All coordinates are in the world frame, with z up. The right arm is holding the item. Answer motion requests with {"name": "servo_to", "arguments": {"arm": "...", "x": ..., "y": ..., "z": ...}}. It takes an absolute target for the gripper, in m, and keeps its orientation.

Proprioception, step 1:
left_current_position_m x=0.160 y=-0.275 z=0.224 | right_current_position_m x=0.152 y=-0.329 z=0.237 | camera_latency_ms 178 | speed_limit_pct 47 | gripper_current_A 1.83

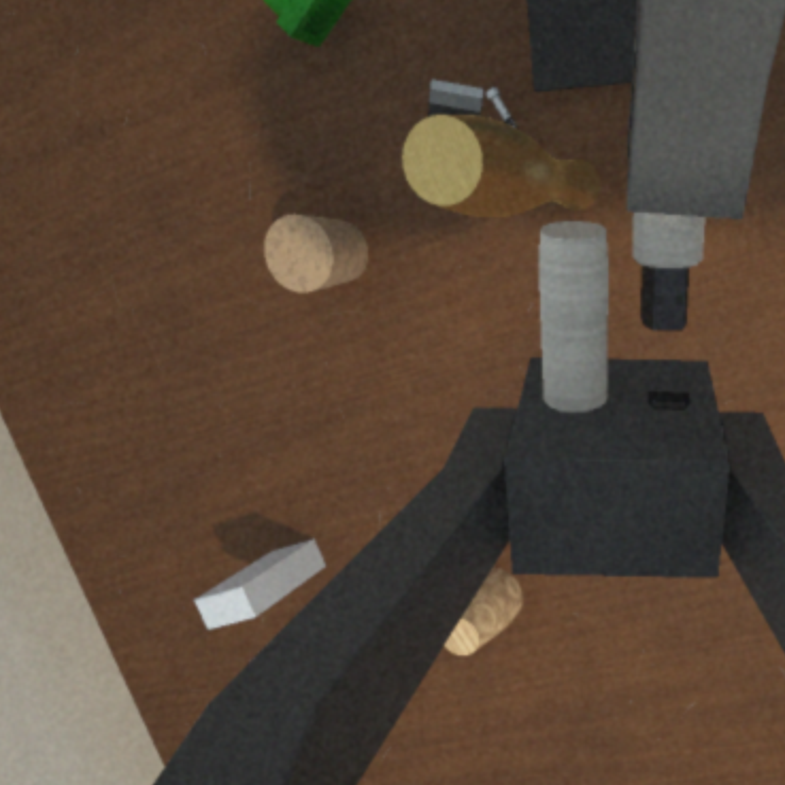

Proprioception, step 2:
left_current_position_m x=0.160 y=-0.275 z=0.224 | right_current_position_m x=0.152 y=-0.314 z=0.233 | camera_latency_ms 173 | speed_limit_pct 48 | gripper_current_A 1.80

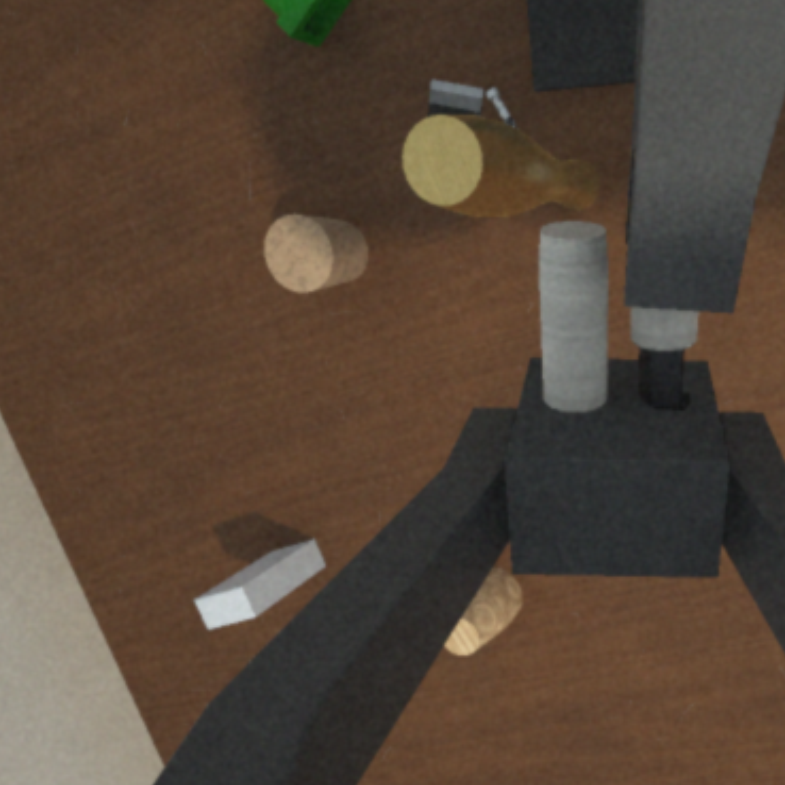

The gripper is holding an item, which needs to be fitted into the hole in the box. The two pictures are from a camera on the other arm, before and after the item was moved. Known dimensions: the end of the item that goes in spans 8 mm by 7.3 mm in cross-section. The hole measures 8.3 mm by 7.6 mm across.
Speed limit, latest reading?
48%
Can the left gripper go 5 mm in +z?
{"name": "servo_to", "arguments": {"arm": "left", "x": 0.160, "y": -0.275, "z": 0.229}}
